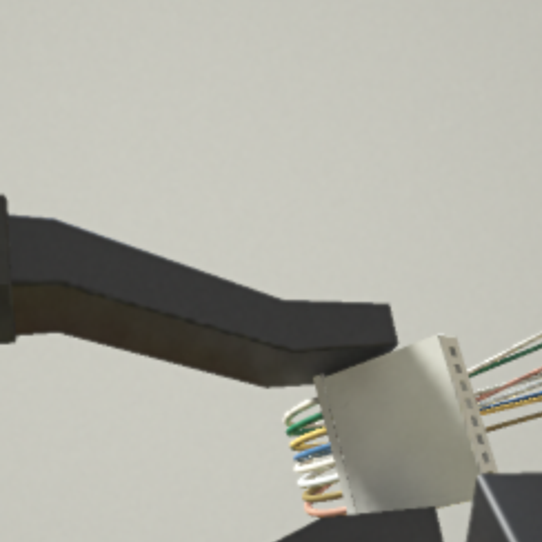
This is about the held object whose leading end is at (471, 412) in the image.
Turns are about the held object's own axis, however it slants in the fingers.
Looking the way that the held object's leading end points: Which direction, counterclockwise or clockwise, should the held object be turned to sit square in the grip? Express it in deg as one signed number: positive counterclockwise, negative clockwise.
7
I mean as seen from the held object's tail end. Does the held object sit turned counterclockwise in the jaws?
No
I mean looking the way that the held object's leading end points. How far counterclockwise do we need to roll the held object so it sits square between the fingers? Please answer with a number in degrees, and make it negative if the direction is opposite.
7
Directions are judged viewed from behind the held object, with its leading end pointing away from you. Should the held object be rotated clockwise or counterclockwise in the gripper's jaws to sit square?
Counterclockwise
